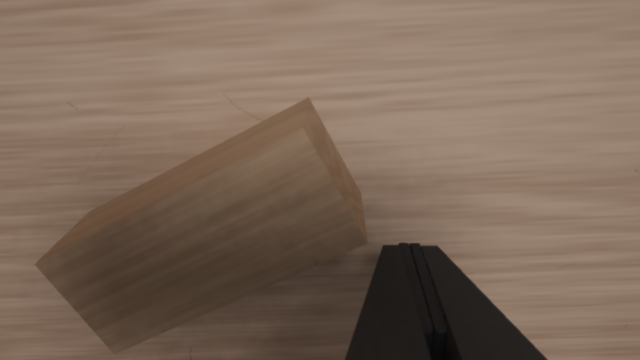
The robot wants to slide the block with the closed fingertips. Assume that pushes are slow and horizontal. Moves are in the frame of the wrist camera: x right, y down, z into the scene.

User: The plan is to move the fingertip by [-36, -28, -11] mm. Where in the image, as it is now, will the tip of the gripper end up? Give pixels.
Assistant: [231, 143]

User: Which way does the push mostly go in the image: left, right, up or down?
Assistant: left

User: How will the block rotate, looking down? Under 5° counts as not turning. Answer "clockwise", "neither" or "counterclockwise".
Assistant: counterclockwise

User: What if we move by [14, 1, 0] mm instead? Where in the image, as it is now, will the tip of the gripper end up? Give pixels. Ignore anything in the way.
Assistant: [472, 283]

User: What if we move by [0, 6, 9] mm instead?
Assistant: [399, 296]

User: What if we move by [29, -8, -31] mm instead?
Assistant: [634, 268]

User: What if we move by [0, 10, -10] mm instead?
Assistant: [415, 337]
